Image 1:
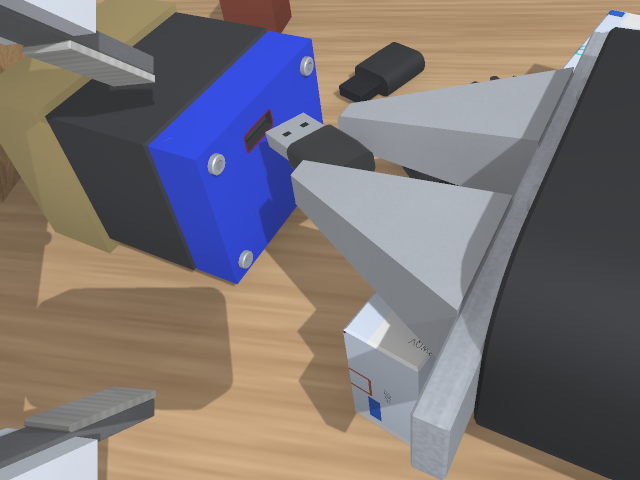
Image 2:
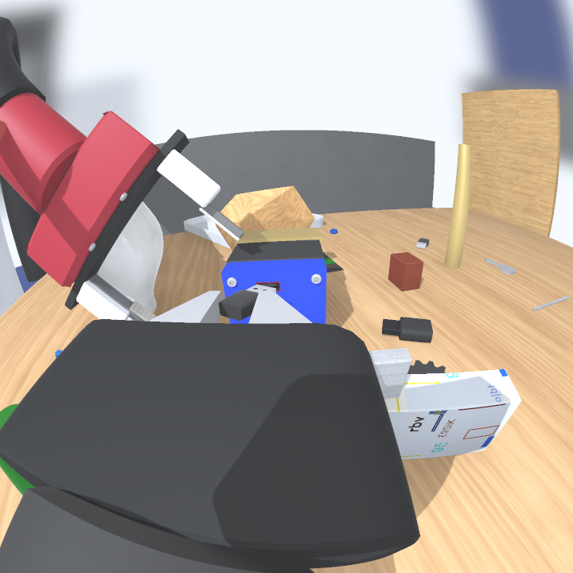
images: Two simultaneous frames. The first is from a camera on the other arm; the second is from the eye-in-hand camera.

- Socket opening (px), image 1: (259, 130)
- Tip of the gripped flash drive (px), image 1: (286, 129)
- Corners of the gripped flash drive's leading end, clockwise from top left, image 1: (264, 132), (303, 111), (307, 126), (269, 146)
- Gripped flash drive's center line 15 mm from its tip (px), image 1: (317, 150)
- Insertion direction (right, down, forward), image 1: [-0.87, -0.28, 0.40]
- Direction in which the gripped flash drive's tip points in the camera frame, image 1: [-0.54, -0.46, 0.70]
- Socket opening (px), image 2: (267, 287)
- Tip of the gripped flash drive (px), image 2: (266, 290)
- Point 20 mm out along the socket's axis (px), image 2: (264, 306)
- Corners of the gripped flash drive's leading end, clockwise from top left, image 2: (256, 284), (276, 288), (276, 296), (256, 292)
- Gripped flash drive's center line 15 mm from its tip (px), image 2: (249, 300)
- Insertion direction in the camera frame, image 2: [0.02, -0.44, 0.90]
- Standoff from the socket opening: 9.0 mm
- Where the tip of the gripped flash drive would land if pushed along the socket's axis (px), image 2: (267, 282)
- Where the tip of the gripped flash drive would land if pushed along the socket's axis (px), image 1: (257, 122)

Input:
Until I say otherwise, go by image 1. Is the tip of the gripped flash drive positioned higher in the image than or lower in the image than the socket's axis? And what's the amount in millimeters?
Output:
2.1 mm higher

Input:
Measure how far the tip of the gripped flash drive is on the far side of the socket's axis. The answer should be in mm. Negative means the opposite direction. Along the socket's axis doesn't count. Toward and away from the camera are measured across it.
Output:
-1.8

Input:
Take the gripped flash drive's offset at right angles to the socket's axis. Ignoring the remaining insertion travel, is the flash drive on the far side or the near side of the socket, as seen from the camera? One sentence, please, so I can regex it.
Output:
It is on the near side.

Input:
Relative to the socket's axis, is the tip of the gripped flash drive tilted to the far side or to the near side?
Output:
Far side

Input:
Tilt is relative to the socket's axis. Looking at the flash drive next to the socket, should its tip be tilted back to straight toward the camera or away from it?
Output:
Its tip should be tilted back toward the camera.

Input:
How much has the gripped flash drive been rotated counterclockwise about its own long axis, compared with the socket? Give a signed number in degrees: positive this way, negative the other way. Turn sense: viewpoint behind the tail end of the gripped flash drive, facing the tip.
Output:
-1

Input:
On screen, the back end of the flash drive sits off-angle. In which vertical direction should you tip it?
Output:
Up

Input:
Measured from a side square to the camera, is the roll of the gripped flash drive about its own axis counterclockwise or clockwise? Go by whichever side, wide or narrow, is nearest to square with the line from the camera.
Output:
Clockwise

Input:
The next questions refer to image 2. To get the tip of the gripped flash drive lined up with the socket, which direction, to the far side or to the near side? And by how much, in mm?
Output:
2.7 mm to the far side
